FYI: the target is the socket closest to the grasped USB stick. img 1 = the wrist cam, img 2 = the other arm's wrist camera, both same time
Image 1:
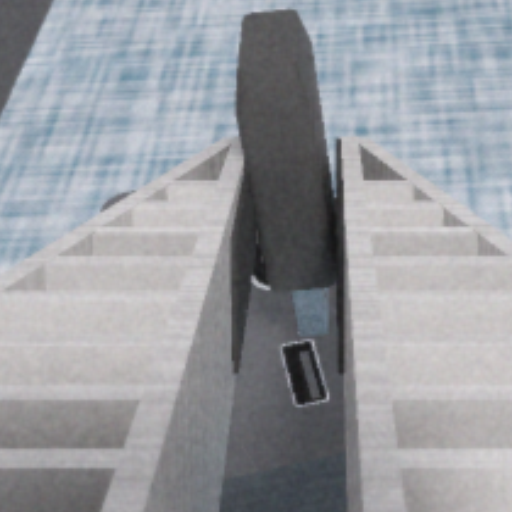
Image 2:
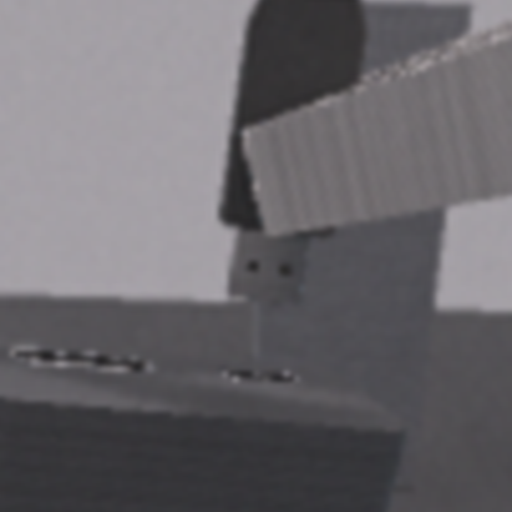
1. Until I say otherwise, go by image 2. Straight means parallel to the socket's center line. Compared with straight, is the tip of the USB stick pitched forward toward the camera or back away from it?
The tip is pitched back away from the camera.
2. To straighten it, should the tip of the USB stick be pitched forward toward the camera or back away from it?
The tip should be pitched forward toward the camera.
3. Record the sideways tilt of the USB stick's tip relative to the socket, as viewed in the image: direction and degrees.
Right, 2°
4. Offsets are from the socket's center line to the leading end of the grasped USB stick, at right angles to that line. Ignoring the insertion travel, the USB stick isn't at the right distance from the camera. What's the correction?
Bring it closer to the camera.
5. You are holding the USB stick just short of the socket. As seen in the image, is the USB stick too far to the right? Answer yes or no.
No
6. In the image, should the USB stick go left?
No
